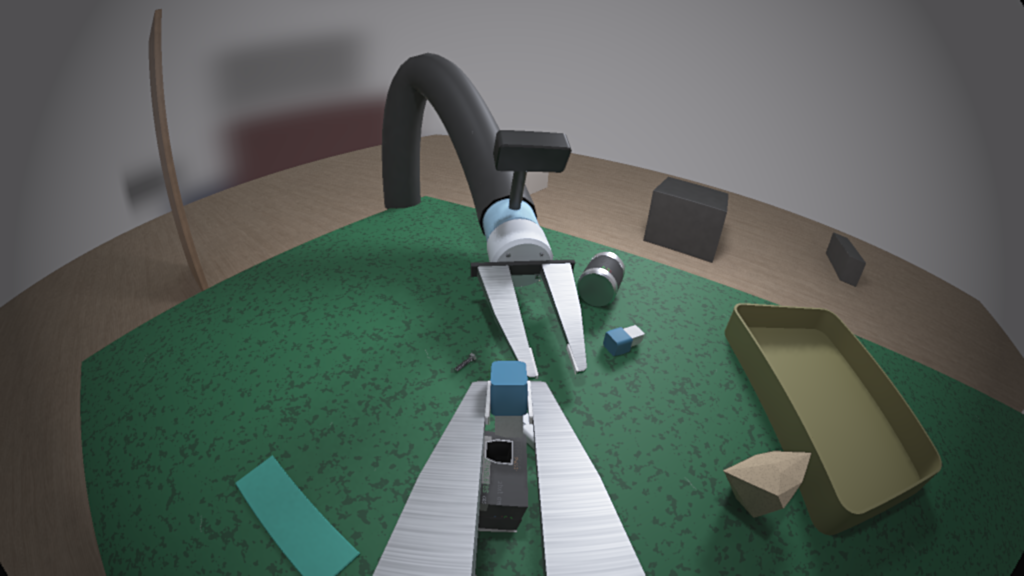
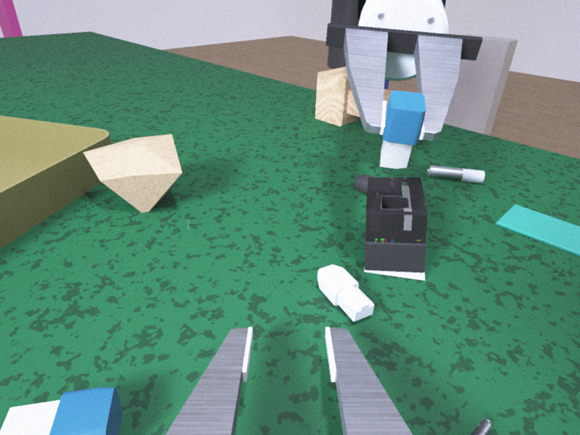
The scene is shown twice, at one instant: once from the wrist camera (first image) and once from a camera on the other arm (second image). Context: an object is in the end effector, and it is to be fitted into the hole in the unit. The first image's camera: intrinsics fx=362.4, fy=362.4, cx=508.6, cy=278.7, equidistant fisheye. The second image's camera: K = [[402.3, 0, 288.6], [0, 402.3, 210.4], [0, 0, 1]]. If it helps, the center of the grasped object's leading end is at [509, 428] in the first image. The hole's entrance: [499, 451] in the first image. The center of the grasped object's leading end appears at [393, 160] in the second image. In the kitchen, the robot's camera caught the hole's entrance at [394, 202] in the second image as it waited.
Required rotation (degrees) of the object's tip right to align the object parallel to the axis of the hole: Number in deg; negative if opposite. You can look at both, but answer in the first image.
-11.3

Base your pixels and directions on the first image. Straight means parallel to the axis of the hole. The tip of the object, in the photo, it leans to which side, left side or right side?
right

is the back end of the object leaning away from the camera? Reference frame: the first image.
yes

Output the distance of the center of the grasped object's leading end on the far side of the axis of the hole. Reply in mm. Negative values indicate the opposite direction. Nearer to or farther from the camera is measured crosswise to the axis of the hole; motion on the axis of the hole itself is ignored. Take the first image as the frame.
-0.7
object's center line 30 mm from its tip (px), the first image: [509, 381]
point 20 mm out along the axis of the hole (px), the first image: [504, 431]
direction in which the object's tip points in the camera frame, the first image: [0.00, 0.94, 0.33]
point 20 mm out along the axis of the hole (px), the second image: [396, 169]
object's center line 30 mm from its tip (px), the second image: [405, 109]
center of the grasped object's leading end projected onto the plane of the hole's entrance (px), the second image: [391, 201]
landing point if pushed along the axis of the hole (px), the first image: [501, 453]

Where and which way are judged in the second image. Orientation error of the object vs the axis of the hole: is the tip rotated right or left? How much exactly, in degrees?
left, 9.6°

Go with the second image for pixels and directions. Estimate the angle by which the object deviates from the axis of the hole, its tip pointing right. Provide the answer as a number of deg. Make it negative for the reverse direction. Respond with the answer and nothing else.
-9.6
